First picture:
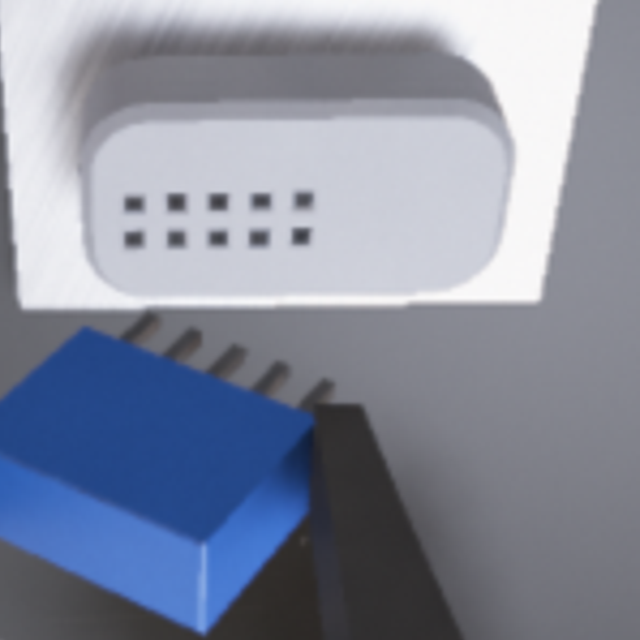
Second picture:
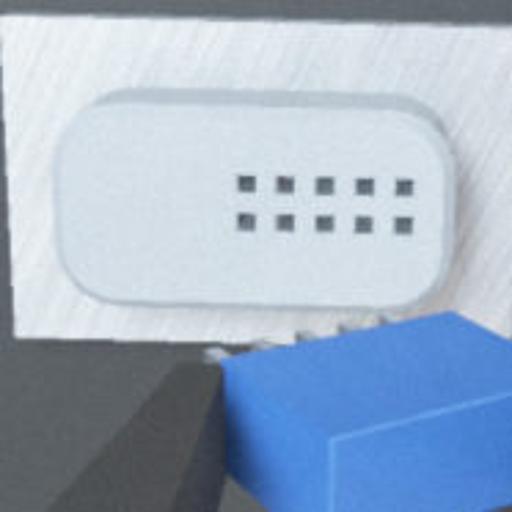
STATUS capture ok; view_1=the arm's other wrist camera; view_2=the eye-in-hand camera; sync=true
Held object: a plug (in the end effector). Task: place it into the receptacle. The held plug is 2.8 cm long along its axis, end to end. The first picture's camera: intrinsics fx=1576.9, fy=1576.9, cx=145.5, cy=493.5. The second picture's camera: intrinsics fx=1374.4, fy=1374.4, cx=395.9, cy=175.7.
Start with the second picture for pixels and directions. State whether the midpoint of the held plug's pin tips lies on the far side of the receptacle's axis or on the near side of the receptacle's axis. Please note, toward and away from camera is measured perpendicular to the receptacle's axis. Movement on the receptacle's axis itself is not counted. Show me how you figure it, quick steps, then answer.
The second picture: leading end at (301, 360), receptacle at (325, 206)
The first picture: leading end at (238, 372), receptacle at (218, 221)
Let g be the gap along the axis, d the offset away from the second picture's camera, and s the offset to the right in the second picture
s ≈ 0.9 mm
In the second picture it looks 16.1 mm out along the axis: 0.28 g + 0.96 d - 0.01 s = 16.1
In the first picture it looks 15.2 mm out along the axis: 0.54 g - 0.81 d - 0.24 s = 15.2
Solving: g = 37.4 mm, d = 5.9 mm
So: far side

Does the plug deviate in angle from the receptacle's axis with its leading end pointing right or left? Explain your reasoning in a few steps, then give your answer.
Leading end at (301, 360)
20 mm back along its center line: (409, 430)
If it were straight, that would be at (283, 445)
The difference has a component of 121.3 px right
At about 11.03 px/mm, that's 121.3 / 11.03 = 11.0 mm
Its rear end leans asin(11.0 / 20) = 33° that way, so its leading end points left
So: left

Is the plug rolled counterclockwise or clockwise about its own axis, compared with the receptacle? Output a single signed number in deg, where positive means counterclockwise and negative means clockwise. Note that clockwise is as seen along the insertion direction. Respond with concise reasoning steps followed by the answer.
Across its leading end, its midline runs from (300, 389) to (301, 329)
Matched to the receptacle, that would run from (300, 389) to (301, 329)
So it's rolled about 0°
So: 0
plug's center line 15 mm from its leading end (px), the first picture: (157, 454)
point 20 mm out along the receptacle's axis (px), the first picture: (226, 318)
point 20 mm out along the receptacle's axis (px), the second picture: (314, 253)
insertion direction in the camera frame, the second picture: [0.01, -0.25, 0.97]
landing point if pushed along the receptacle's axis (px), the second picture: (323, 250)
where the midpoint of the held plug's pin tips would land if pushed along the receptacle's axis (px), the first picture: (220, 177)

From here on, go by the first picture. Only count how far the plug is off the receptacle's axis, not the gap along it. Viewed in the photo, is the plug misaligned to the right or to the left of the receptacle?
Right

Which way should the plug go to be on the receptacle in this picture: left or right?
left
